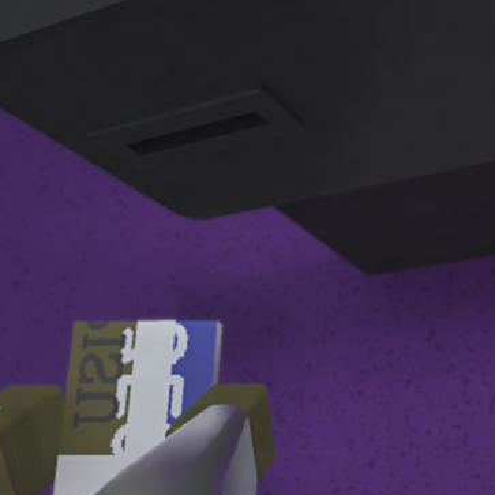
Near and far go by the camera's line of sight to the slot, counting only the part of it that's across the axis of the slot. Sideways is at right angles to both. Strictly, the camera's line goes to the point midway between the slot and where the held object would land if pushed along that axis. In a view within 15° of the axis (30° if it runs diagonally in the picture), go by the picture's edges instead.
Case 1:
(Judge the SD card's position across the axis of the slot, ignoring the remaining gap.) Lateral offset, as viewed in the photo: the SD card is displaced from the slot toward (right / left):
Left
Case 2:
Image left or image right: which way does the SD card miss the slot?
Image left
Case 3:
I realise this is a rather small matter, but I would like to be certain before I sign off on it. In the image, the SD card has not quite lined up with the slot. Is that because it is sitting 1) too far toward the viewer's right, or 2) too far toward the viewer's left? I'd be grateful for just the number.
2
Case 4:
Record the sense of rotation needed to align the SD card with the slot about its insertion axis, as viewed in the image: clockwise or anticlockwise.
anticlockwise
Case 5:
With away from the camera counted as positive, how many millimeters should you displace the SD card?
-18.6 mm
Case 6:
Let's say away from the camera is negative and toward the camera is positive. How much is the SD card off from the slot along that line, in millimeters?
-18.6 mm
